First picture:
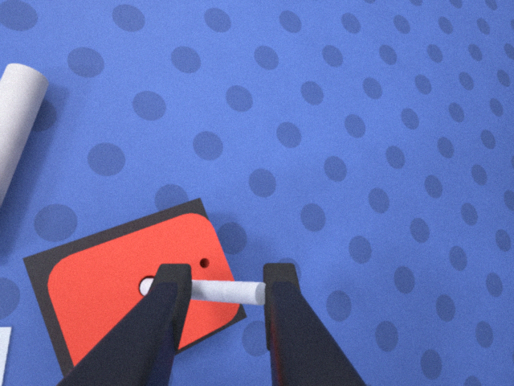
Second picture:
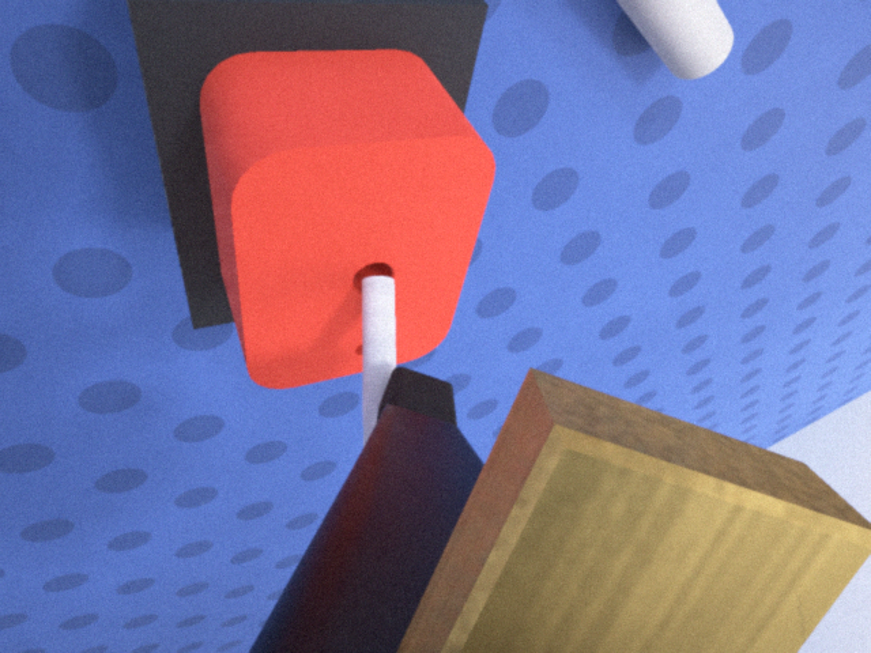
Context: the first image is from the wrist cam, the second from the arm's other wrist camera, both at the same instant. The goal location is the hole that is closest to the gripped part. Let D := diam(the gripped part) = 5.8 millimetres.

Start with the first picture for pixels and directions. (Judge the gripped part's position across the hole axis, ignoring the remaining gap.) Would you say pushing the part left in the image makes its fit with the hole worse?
Yes

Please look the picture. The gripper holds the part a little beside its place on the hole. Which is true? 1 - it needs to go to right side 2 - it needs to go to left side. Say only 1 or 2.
1

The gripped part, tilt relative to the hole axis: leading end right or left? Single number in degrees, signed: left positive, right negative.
30.8

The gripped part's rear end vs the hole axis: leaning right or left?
Right

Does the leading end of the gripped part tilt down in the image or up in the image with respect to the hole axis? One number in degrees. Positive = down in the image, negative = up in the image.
-1.7

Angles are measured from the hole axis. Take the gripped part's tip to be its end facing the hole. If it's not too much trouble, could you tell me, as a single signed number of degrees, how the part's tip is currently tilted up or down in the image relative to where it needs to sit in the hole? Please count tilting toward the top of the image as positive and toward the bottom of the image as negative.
+1.7°
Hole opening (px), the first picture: (150, 286)
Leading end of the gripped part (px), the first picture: (147, 287)
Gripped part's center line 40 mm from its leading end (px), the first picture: (237, 292)
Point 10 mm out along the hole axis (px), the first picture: (153, 286)
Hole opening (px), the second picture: (373, 279)
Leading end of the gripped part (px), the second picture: (378, 281)
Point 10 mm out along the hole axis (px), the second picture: (391, 319)
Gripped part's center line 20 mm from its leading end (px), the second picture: (379, 392)
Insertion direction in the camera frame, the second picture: [-0.38, -0.74, 0.55]
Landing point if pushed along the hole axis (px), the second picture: (375, 274)
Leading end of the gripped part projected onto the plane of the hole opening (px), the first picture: (147, 287)

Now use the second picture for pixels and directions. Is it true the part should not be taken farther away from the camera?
No

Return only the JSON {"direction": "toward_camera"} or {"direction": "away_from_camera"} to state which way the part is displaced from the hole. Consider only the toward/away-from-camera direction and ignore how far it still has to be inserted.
{"direction": "toward_camera"}
